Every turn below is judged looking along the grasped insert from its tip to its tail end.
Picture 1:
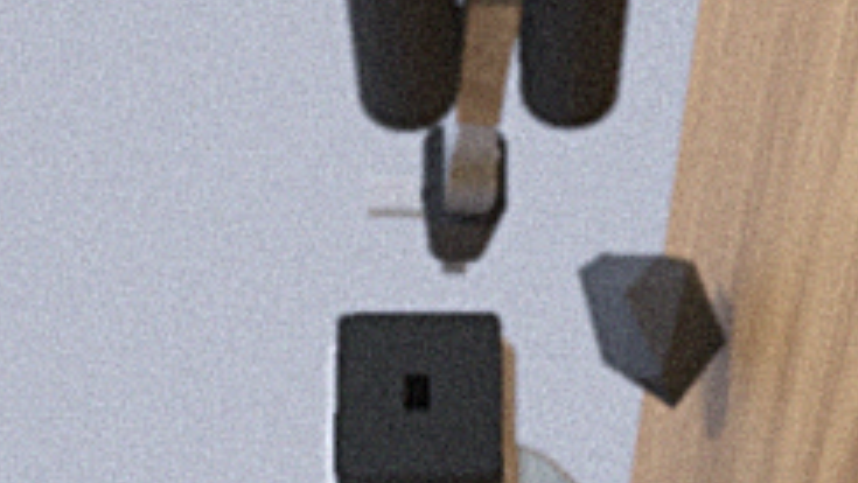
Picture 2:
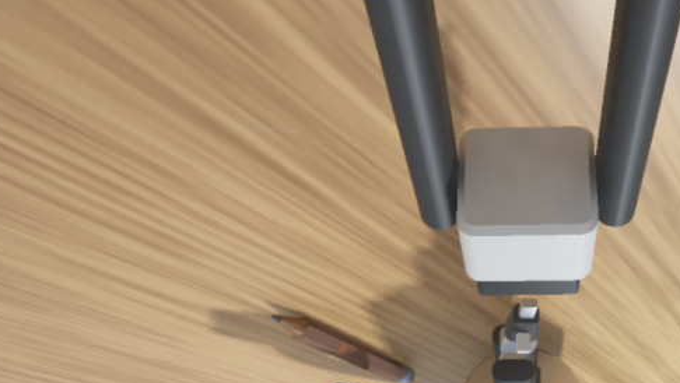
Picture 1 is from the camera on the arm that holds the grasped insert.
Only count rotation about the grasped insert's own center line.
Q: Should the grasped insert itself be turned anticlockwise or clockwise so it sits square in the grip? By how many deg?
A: clockwise, 0.2°
